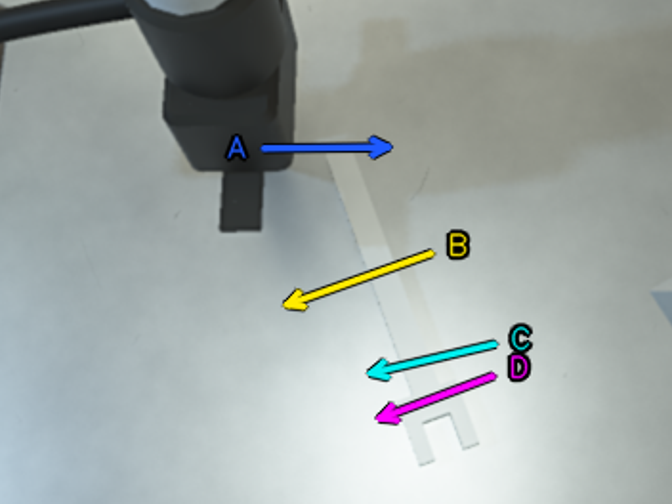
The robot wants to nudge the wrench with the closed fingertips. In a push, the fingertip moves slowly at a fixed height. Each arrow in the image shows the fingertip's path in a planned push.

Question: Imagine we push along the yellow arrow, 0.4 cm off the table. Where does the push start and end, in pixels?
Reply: From (431, 253) to (287, 304)

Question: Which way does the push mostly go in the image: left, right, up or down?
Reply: left

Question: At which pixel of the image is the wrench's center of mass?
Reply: (395, 308)

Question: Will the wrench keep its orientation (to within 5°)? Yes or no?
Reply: No
